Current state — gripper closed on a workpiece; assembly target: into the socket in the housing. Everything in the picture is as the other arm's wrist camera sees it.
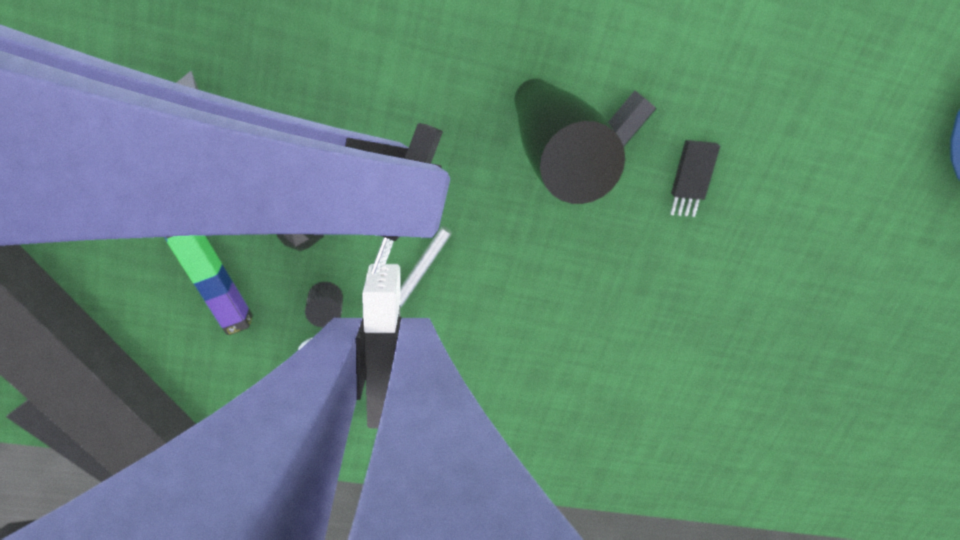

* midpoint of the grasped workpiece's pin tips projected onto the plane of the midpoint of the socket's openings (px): x=377, y=280
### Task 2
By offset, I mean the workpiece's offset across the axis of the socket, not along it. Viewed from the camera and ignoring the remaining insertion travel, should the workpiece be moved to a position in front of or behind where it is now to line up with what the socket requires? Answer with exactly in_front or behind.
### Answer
behind
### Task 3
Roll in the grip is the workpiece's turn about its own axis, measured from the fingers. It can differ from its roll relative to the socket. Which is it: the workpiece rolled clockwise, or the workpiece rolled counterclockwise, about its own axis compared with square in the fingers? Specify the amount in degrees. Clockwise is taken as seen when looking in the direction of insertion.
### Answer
clockwise, 29.7 deg
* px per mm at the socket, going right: 4.2
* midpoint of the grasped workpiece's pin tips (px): x=377, y=269
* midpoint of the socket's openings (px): x=381, y=277
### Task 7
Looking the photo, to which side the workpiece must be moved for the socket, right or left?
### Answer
Right
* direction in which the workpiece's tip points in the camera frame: [-0.37, 0.91, 0.19]
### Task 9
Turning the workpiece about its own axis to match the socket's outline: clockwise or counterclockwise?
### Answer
counterclockwise
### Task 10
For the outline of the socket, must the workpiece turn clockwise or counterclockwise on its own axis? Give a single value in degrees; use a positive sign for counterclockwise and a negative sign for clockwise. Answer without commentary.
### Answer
7.6
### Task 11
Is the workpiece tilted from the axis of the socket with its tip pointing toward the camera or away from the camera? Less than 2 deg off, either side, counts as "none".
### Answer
toward
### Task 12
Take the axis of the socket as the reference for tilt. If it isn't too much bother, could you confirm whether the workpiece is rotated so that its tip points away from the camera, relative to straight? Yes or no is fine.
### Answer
No
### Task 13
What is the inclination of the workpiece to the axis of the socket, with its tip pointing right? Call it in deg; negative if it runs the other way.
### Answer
-21.1
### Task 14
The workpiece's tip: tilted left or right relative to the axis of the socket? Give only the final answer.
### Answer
left
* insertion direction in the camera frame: [-0.03, 0.92, 0.38]
